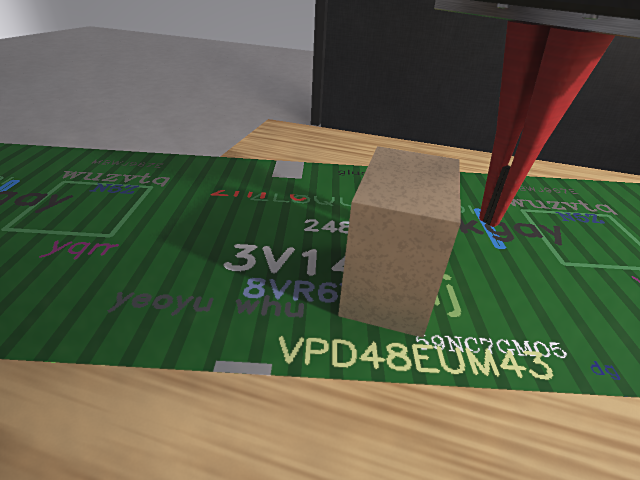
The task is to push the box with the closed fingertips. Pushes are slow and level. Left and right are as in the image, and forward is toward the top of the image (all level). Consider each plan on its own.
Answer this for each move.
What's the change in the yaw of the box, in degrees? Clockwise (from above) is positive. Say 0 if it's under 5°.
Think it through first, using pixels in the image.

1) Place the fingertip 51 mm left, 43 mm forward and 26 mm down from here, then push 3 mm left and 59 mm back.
Center of mass: [399, 237]
Path: [381, 216] to [389, 271]
The line of the push goes through the center of mass.
That leaves almost no lever to turn it.
Answer: 0

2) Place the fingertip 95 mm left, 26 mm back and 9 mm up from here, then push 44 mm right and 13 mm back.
Center of mass: [399, 237]
Path: [318, 228] to [414, 248]
Looking along the push, its line passes 18 mm right of the center of mass.
Pushing on the right turns it counterclockwise.
Answer: -45

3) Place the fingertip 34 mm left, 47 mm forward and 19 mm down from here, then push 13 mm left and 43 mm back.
Center of mass: [399, 237]
Path: [405, 205] to [397, 241]
The line of the push goes through the center of mass.
That leaves almost no lever to turn it.
Answer: 0
